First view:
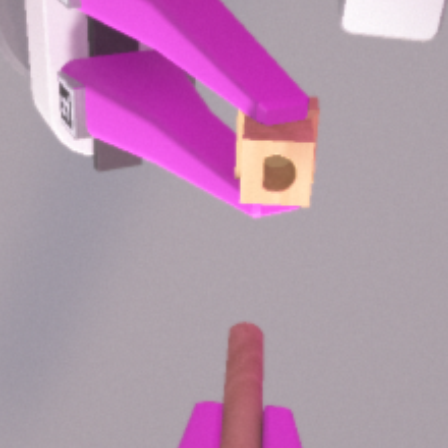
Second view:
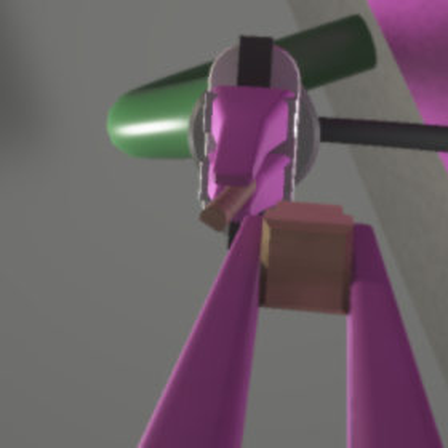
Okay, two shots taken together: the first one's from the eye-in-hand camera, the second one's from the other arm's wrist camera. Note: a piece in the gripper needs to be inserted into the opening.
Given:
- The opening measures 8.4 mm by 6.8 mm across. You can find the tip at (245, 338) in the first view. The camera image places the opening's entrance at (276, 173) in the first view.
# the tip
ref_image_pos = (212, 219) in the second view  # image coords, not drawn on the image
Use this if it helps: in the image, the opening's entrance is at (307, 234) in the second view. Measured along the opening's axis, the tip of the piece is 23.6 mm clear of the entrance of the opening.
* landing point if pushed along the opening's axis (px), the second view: (197, 245)
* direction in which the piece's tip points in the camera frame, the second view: [-0.17, 0.02, -0.99]
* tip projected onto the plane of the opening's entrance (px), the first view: (248, 274)
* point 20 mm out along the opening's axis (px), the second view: (308, 213)
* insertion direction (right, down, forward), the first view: [0.09, -0.46, 0.88]
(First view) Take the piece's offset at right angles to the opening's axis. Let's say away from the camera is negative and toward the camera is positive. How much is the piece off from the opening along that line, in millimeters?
-25.0 mm
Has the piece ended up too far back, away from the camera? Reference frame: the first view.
Yes
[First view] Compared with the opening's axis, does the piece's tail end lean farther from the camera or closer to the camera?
closer
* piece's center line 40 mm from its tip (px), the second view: (241, 189)
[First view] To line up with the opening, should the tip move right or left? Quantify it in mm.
right, 5.2 mm
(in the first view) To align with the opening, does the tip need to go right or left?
right
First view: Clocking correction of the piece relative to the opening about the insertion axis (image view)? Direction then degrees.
CW 28 deg
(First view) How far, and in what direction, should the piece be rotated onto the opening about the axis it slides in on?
28 degrees clockwise
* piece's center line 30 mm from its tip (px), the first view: (240, 433)
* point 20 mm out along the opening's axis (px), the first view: (276, 219)
